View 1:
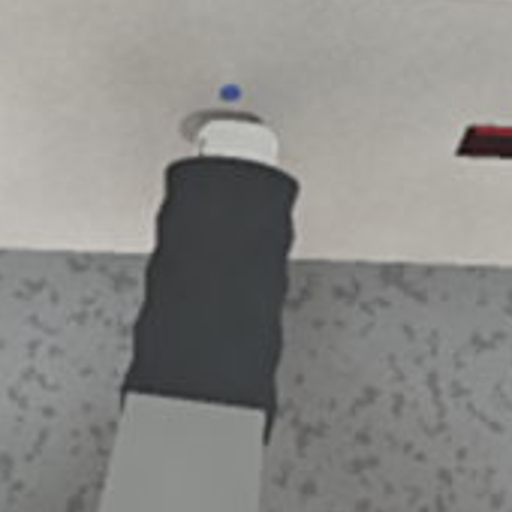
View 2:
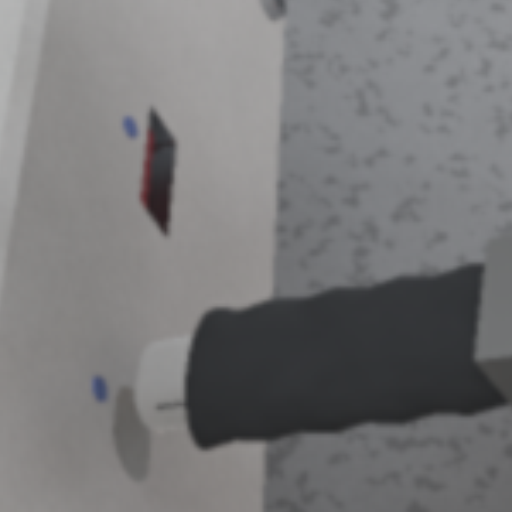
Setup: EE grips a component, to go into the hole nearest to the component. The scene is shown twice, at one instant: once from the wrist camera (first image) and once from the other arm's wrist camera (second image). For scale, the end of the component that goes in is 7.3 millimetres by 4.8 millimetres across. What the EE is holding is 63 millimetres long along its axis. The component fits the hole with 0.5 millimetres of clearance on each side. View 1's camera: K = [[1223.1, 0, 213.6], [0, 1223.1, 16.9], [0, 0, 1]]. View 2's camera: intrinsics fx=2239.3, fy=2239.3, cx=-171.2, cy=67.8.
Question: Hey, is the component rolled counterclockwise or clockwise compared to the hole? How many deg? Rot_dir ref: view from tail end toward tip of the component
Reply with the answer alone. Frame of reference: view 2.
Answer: 5° counterclockwise
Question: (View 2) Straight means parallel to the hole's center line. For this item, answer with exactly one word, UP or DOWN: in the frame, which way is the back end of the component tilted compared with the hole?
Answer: DOWN
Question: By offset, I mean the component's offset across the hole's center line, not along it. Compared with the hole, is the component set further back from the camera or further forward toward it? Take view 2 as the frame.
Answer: Further forward
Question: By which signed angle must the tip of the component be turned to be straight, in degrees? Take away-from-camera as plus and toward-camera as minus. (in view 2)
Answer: -8°
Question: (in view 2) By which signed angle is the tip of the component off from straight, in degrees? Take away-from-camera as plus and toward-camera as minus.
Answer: +8°
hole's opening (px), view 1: (221, 129)
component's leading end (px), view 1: (238, 137)
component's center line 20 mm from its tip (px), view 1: (210, 323)
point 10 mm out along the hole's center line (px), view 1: (226, 215)
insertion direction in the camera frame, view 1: [-0.04, -0.73, 0.69]
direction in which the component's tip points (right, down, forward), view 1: [0.13, -0.68, 0.72]
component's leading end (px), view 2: (153, 387)
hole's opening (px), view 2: (132, 433)
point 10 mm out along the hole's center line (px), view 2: (246, 403)
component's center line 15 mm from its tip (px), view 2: (324, 360)
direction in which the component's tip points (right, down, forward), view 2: [-0.76, 0.22, 0.61]
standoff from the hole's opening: 3.7 mm
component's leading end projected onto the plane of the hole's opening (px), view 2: (112, 398)
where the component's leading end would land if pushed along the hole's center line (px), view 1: (236, 107)
